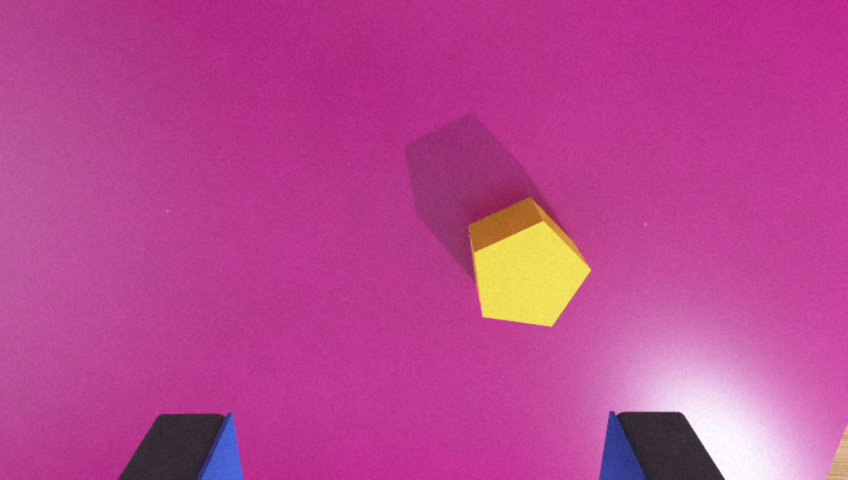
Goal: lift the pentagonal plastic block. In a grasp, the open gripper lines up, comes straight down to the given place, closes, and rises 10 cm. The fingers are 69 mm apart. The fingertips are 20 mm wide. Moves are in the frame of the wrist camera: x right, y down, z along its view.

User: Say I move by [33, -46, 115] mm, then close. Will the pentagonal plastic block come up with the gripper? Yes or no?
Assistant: Yes
